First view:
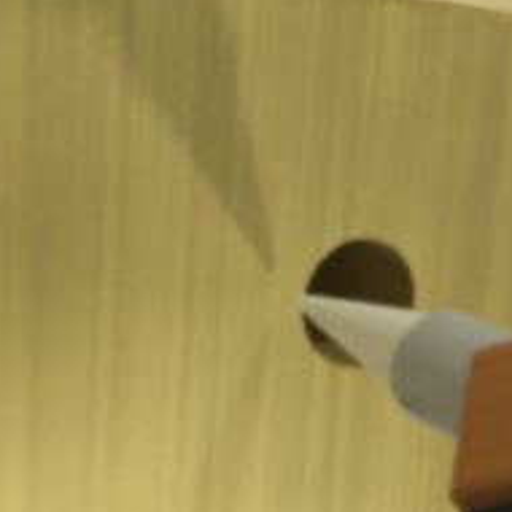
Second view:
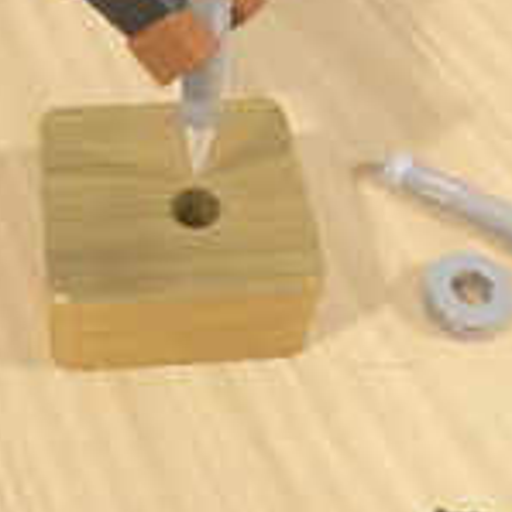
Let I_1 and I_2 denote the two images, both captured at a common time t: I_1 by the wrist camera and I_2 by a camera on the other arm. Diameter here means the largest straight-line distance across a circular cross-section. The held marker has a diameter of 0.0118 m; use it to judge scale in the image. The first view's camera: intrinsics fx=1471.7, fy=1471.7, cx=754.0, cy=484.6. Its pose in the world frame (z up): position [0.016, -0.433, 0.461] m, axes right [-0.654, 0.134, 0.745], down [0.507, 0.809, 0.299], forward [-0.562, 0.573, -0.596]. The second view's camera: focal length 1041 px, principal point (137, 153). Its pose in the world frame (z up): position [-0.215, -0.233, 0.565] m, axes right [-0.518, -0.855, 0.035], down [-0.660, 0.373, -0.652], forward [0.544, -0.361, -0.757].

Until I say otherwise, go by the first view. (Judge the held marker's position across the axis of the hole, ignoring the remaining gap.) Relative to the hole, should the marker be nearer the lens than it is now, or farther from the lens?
Farther

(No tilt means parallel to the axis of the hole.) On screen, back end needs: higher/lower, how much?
Higher, 2°

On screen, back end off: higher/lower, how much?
Lower, 2°
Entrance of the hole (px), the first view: (360, 303)
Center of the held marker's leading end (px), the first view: (298, 299)
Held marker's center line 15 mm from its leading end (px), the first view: (375, 335)
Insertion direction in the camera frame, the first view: [-0.74, -0.30, 0.60]
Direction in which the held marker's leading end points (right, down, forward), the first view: [-0.73, -0.33, 0.60]
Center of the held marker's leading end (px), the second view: (196, 173)
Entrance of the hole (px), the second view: (195, 207)
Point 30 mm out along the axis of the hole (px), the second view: (204, 143)
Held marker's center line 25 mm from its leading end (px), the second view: (200, 118)
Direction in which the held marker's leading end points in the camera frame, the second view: [0.00, 0.66, 0.75]
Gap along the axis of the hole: 3.3 mm
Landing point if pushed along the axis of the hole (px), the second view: (195, 180)
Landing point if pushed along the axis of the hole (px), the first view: (281, 293)
